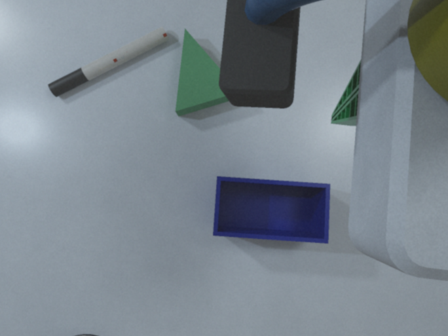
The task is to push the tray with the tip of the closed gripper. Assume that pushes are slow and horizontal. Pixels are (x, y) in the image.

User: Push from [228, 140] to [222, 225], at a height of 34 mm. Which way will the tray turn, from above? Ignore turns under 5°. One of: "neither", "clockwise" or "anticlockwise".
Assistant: anticlockwise
